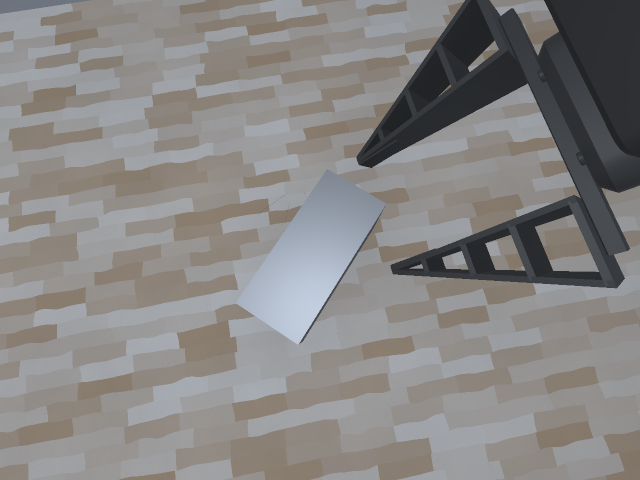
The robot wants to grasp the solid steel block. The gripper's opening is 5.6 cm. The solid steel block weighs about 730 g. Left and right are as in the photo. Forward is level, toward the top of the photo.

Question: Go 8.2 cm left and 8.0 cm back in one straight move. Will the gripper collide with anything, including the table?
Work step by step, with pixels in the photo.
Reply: Path of the gripper's tip: (380, 213) to (214, 372)
Height above the table: 1.2 cm to 1.2 cm
After 2.2 cm, a finger hits the solid steel block at (329, 191).
Answer: Yes.
